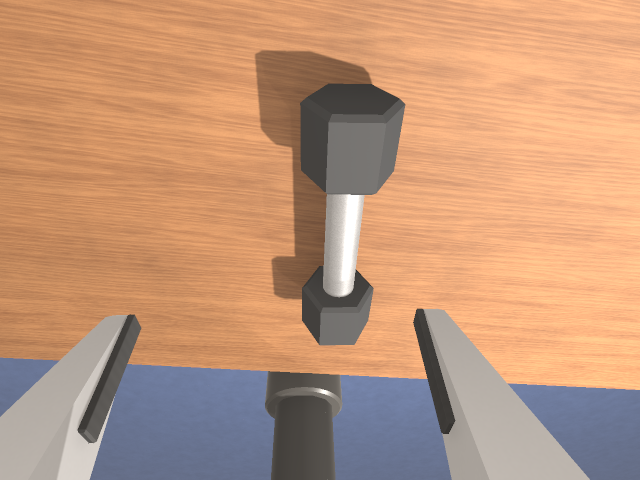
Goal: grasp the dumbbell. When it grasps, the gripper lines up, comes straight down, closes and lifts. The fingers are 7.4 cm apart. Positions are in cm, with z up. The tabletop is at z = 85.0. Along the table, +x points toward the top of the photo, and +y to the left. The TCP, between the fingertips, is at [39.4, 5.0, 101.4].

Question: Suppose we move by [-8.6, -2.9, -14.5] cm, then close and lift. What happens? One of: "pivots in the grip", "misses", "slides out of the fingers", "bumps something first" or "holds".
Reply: holds
